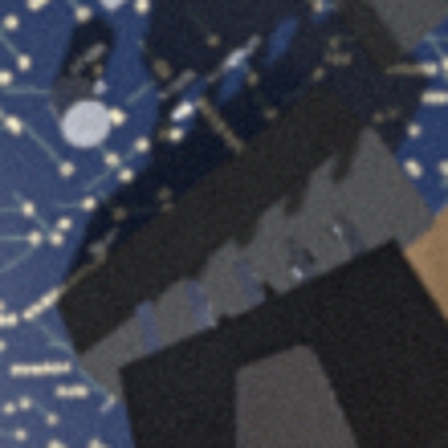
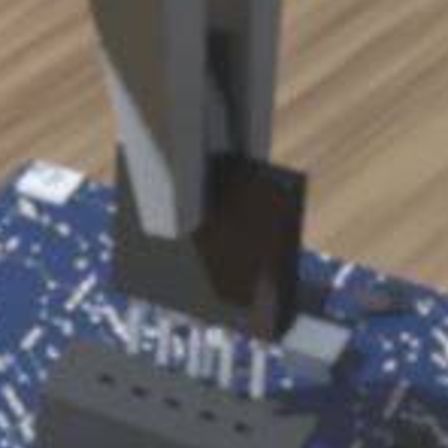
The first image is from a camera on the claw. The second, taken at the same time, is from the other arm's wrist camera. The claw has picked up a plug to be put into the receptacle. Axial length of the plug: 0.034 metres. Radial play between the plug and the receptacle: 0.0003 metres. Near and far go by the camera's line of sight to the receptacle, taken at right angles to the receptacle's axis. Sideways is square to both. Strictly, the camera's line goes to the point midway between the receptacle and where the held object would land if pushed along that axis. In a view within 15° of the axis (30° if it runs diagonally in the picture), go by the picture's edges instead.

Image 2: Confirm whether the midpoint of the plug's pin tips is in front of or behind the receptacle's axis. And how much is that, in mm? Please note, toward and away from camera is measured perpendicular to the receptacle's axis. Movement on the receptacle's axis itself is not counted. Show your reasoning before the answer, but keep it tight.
Image 2: leading end at [195, 372], receptacle at [175, 402]
Image 1: leading end at [242, 265], receptacle at [264, 293]
Let g be the gap along the axis, d the offset away from image 2's camera, and s the offset to the right in image 2
s ≈ 1.9 mm
In image 2 it looks 4.8 mm out along the axis: 0.81 g + 0.59 d = 4.8
In image 1 it looks -3.5 mm out along the axis: 0.66 g - 0.7 d - 0.26 s = -3.5
Solving: g = 1.7 mm, d = 5.9 mm
So: Behind, 5.9 mm

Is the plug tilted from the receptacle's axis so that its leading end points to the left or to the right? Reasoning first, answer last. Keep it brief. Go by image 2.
Leading end at [195, 372]
30 mm back along its center line: [208, 181]
If it were straight, that would be at [227, 194]
The difference has a component of 20.6 px to the left
At about 7.47 px/mm, that's 20.6 / 7.47 = 2.8 mm
Its back end leans asin(2.8 / 30) = 5° that way, so its leading end points to the right
So: Right

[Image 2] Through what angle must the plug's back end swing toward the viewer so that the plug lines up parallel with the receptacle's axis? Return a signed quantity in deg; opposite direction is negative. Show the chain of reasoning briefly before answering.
If it were straight, the plug would be seen about 55° from end-on
It's seen about 61° from end-on
Its back end leans 61 - 55 = 6° away from the viewer, so its leading end points toward the viewer
So: 6

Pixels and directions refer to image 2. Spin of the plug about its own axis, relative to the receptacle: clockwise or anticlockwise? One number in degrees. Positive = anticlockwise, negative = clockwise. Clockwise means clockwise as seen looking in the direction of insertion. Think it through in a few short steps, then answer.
Across its leading end, its midline runs from [130, 349] to [263, 397]
Matched to the receptacle, that would run from [123, 355] to [269, 390]
So it's rolled about 12° clockwise
So: -12
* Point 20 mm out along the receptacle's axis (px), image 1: [349, 415]
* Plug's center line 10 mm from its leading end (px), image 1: [267, 325]
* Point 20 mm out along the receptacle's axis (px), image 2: [196, 285]
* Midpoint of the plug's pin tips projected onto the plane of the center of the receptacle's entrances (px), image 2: [193, 381]
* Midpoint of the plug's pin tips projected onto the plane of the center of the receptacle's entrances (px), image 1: [236, 256]

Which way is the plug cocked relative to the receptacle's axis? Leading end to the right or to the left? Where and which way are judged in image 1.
Right

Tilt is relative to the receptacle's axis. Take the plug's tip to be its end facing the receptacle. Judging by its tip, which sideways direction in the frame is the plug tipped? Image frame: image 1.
Right
